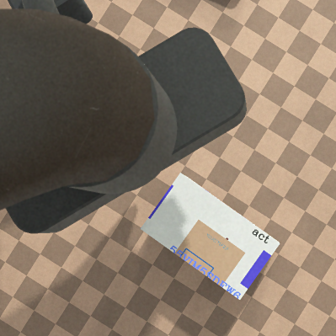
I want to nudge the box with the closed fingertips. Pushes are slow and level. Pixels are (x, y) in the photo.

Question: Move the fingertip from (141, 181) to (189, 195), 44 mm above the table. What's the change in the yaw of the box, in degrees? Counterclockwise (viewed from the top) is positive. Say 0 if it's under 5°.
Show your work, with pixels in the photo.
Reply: In the photo, it goes mostly right.
The center of mass is at (212, 235).
The push's line passes above the center of mass.
Pushing right, above the center of mass, turns it clockwise.
Answer: -13
